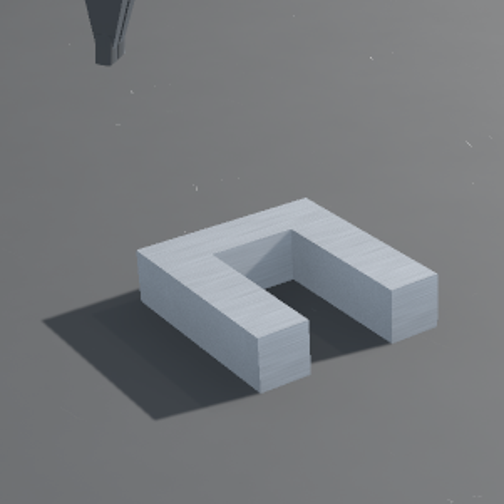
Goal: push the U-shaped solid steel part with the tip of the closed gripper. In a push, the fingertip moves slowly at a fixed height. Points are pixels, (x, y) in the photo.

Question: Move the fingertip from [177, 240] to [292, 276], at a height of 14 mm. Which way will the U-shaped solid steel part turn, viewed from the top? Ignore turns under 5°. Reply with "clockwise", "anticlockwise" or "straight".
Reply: clockwise

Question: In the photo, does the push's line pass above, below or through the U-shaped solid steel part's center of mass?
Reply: Above it

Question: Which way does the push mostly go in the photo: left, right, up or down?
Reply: right
